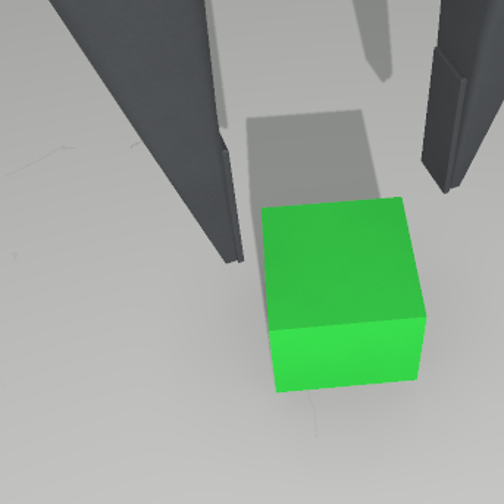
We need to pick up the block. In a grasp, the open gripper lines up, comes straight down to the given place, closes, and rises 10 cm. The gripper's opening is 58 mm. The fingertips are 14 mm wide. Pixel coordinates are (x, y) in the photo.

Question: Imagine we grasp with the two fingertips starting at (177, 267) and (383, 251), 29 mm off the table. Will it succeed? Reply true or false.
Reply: false
